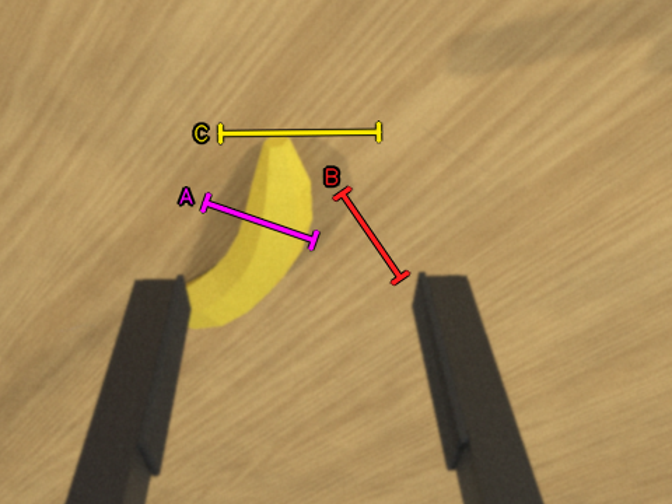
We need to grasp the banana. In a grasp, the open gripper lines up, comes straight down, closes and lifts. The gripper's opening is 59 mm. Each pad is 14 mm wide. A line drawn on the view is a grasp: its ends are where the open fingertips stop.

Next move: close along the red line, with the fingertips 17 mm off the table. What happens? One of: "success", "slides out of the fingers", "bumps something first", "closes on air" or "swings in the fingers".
closes on air
